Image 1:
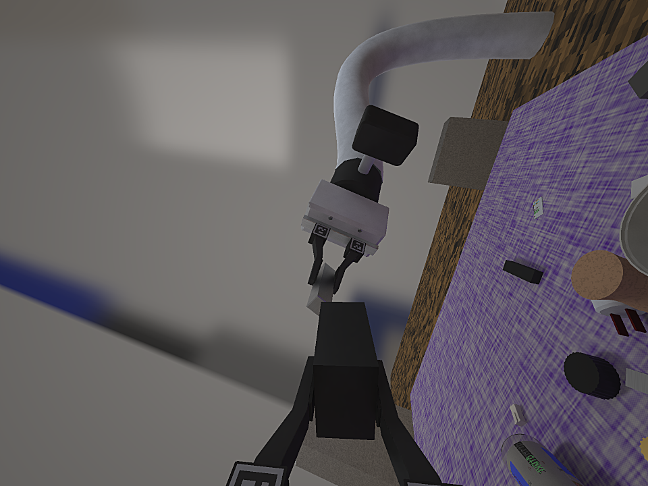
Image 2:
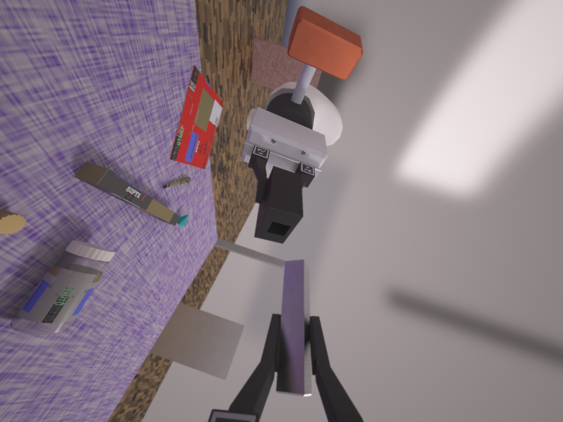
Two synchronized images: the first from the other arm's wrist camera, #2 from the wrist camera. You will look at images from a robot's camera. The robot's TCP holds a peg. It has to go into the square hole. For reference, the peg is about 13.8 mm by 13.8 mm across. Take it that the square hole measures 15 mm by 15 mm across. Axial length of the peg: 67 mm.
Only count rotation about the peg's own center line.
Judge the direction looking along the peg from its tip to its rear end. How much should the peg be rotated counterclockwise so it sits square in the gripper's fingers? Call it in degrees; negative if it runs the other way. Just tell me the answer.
17
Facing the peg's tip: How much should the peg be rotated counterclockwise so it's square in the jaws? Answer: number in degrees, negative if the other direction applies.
17
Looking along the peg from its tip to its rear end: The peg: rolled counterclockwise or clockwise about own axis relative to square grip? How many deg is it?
clockwise, 17°
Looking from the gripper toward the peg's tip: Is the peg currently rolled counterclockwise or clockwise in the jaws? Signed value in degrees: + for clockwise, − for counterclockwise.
-17
